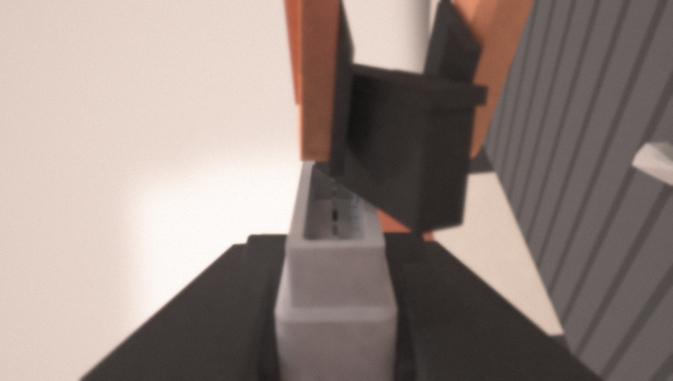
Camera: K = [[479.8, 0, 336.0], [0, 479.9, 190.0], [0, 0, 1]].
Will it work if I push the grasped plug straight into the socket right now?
No. Roll the grasped plug 25.3 degrees clockwise, as seen from its rear end. Move the grasped plug 6 mm left. Then slide it straight in.
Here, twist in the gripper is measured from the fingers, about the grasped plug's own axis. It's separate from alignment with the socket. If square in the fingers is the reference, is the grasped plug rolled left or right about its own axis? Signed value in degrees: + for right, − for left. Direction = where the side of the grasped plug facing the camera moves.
19.6
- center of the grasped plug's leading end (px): [377, 192]
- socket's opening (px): [334, 194]
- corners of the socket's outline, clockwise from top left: [312, 163], [356, 163], [368, 240], [301, 240]
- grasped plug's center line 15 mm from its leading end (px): [382, 79]
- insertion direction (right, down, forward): [0.01, 0.94, 0.34]
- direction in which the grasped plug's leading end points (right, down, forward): [-0.01, 0.94, 0.33]
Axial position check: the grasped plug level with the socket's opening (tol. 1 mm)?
yes
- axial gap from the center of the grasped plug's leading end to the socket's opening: 0 mm
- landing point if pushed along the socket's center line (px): [377, 194]
